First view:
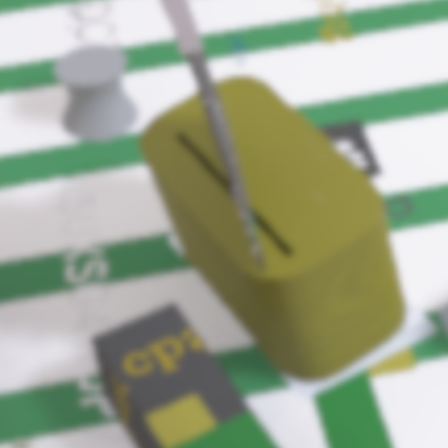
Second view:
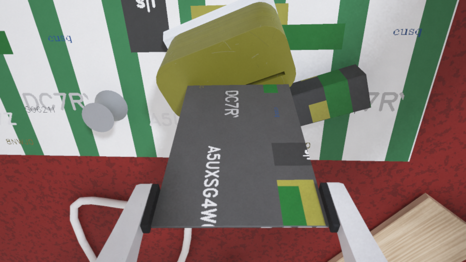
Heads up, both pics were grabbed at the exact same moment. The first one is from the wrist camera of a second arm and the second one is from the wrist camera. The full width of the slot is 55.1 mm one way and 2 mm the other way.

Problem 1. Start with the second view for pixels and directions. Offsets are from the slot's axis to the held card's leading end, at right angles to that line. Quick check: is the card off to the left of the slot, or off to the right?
It's off to the right.
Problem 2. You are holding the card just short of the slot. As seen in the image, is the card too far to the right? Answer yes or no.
Yes
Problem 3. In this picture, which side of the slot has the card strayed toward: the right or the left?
It has strayed toward the right.
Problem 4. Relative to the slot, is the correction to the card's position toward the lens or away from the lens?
Away from the lens
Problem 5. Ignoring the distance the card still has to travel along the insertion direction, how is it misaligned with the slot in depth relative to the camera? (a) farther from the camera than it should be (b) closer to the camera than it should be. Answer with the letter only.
b
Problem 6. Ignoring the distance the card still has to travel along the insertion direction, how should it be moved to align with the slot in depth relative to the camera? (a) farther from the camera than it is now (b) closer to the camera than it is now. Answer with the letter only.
a
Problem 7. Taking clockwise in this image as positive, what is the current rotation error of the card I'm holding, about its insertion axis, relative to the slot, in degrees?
+21°
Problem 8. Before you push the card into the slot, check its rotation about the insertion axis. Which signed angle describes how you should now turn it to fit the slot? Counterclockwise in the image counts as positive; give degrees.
+21°
